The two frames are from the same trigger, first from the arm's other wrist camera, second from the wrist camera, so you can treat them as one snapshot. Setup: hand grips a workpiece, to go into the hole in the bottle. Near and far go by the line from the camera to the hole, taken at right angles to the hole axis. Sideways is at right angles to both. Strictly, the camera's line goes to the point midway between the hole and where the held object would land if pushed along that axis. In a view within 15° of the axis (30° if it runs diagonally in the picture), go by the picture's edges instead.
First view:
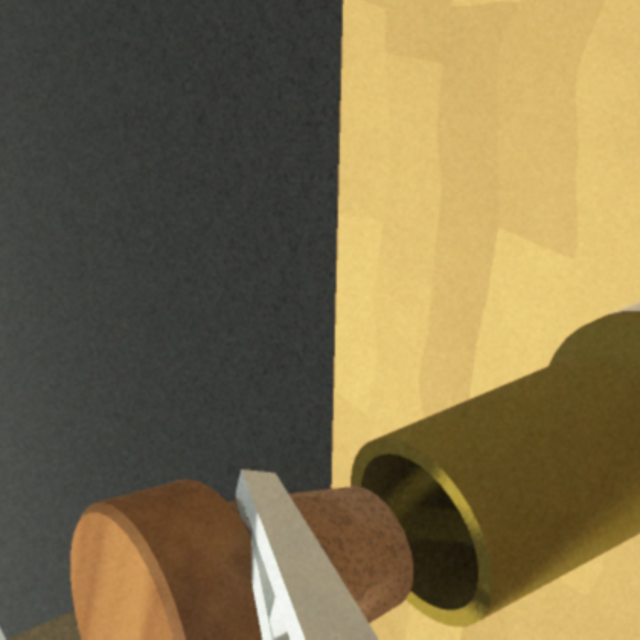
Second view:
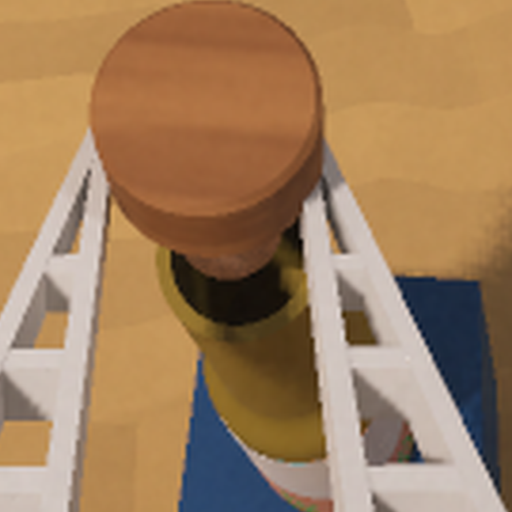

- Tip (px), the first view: (368, 546)
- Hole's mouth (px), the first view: (415, 530)
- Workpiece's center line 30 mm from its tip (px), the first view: (188, 607)
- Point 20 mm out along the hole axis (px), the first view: (303, 584)
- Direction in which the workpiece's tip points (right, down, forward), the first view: [0.89, -0.13, 0.43]
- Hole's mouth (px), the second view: (239, 249)
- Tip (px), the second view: (228, 222)
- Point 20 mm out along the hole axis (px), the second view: (211, 196)
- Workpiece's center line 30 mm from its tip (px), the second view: (211, 131)
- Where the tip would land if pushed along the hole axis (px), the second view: (239, 242)
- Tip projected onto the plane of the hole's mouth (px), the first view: (409, 526)

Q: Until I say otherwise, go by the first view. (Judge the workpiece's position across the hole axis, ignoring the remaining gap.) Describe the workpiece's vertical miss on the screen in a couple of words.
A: Too far up

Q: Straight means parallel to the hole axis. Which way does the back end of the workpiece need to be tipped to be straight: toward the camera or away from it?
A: The back end needs to be tipped away from the camera.

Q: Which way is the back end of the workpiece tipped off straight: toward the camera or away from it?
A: The back end is tipped toward the camera.

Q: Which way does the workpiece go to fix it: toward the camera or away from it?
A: Toward the camera, 0.7 mm.

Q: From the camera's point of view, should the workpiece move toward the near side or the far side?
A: Toward the near side.

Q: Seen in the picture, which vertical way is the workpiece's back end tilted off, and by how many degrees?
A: Up, 5°

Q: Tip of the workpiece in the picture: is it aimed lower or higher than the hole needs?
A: lower
